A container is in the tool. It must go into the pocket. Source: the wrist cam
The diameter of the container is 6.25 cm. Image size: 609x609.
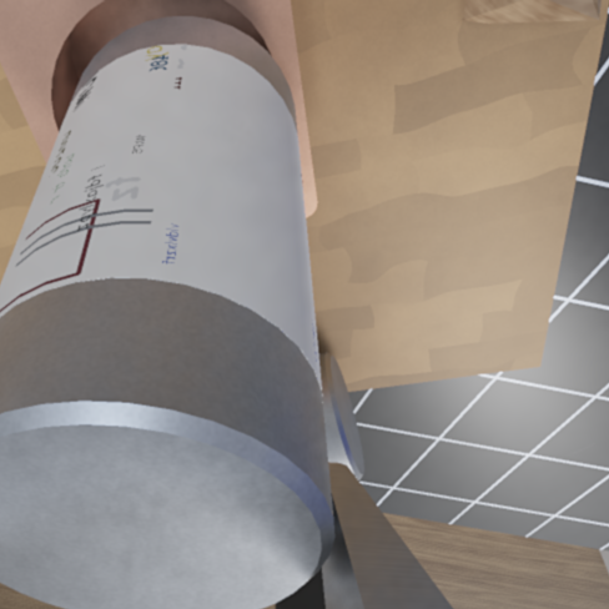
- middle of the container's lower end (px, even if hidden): (181, 131)
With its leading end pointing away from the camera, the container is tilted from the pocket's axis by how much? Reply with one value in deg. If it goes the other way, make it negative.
+1
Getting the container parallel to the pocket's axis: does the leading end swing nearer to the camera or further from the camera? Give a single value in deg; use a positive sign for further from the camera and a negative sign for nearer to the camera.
-1
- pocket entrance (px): (163, 107)
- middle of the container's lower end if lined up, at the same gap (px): (161, 123)
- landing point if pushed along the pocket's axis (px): (182, 115)
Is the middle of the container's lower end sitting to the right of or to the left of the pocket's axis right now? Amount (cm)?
0.57 cm right
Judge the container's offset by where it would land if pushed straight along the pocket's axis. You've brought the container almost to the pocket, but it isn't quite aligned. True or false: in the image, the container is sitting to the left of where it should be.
False
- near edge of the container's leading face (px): (191, 21)
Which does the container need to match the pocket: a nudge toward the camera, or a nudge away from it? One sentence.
It needs a nudge toward the camera.
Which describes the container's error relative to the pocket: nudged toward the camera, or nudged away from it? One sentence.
It's nudged away from the camera.
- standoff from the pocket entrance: 0.94 cm
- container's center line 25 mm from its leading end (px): (175, 180)
